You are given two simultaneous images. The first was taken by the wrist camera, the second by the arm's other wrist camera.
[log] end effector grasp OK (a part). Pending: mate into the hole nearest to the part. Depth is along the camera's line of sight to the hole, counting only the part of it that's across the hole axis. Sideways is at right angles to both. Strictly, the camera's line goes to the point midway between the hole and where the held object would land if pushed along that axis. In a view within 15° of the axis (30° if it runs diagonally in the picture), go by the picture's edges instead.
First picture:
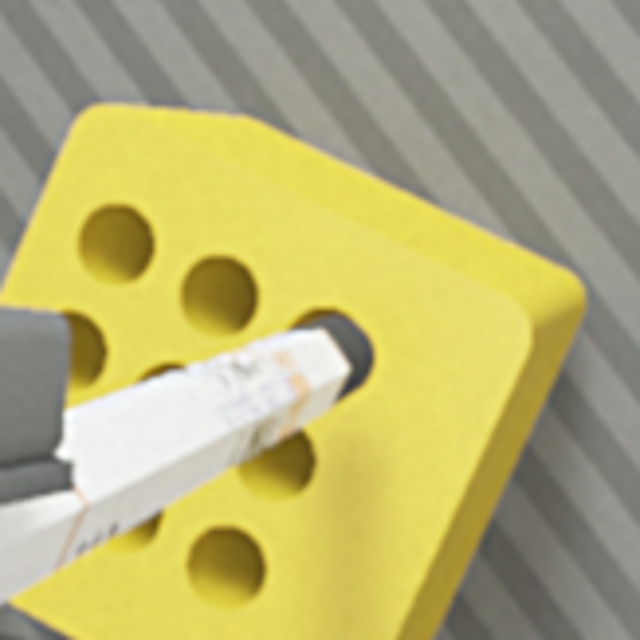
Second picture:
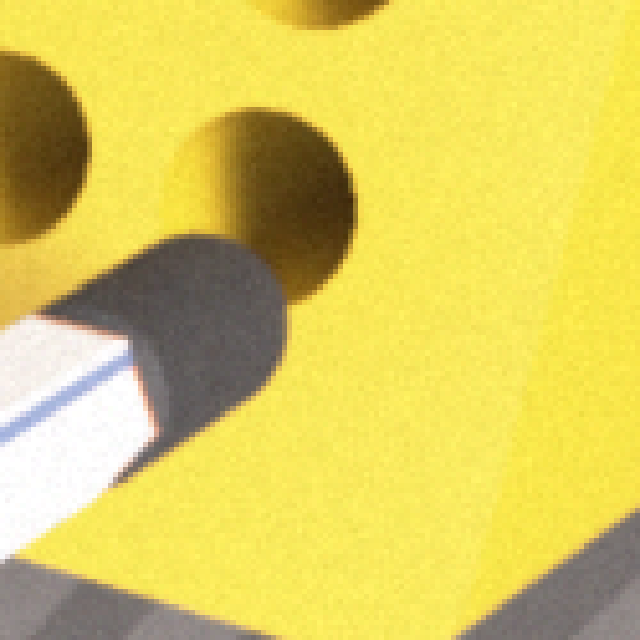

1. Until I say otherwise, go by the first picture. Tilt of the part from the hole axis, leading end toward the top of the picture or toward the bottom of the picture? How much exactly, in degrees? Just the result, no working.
Up, 1.0 deg
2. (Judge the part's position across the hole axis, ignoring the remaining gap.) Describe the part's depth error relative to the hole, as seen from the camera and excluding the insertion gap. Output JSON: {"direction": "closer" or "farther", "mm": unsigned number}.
{"direction": "closer", "mm": 3.2}
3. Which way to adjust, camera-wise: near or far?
Far.
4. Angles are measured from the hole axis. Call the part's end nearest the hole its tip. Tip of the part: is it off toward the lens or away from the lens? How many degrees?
Away from the lens, 2.3°
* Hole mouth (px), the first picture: (325, 349)
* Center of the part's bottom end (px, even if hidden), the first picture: (339, 356)
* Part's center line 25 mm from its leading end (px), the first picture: (270, 388)
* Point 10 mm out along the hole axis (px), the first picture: (296, 360)
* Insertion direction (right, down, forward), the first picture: [0.20, 0.00, 0.98]
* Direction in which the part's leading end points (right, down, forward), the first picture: [0.15, 0.00, 0.99]
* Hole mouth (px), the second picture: (257, 210)
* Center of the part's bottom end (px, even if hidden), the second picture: (208, 317)
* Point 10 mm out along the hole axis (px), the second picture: (152, 261)
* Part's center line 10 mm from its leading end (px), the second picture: (101, 383)
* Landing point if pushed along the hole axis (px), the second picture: (274, 283)
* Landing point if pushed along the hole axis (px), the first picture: (356, 349)
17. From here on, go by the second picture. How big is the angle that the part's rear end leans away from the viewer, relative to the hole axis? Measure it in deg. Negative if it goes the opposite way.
0.8
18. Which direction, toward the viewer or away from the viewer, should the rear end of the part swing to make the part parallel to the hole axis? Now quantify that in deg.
Toward, 0.8 deg
